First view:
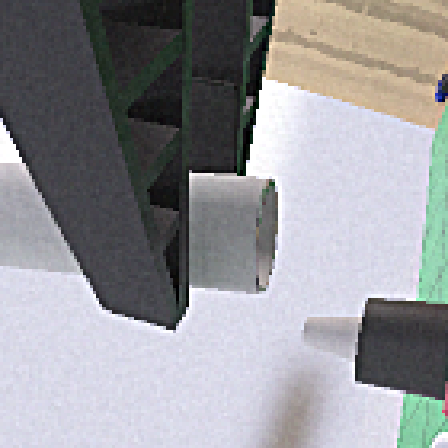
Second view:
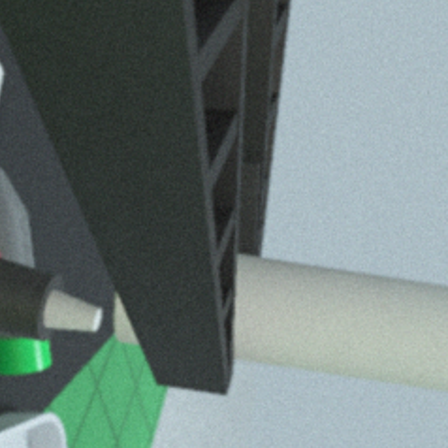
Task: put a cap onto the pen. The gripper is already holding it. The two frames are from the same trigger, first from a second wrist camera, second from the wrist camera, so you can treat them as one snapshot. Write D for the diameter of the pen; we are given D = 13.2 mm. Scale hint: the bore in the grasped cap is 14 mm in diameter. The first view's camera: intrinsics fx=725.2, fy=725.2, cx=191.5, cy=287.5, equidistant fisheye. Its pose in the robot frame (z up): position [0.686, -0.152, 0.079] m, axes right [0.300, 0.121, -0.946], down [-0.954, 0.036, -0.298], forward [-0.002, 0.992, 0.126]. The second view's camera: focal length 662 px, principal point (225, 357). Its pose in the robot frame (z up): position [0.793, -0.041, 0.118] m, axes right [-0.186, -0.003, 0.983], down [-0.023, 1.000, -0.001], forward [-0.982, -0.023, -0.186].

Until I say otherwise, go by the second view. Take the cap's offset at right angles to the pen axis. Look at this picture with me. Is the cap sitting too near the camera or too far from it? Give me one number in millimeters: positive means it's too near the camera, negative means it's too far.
+12 mm
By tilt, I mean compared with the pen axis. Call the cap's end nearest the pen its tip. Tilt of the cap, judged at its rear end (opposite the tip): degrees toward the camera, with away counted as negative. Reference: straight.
-2°
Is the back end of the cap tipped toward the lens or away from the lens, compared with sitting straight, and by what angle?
Away from the lens, 2°
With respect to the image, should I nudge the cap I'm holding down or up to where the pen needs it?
down
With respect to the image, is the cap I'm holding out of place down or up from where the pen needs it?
up
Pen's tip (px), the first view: (305, 331)
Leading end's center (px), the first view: (268, 236)
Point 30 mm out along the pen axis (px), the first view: (115, 302)
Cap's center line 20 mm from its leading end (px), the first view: (131, 224)
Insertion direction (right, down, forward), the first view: [0.93, 0.13, -0.36]
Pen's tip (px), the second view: (97, 319)
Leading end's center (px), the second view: (125, 289)
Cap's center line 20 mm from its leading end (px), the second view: (254, 309)
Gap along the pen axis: 6 mm
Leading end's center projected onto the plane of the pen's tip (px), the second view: (88, 280)
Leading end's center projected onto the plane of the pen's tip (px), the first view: (310, 241)
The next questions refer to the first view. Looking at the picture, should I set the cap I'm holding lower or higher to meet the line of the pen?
lower
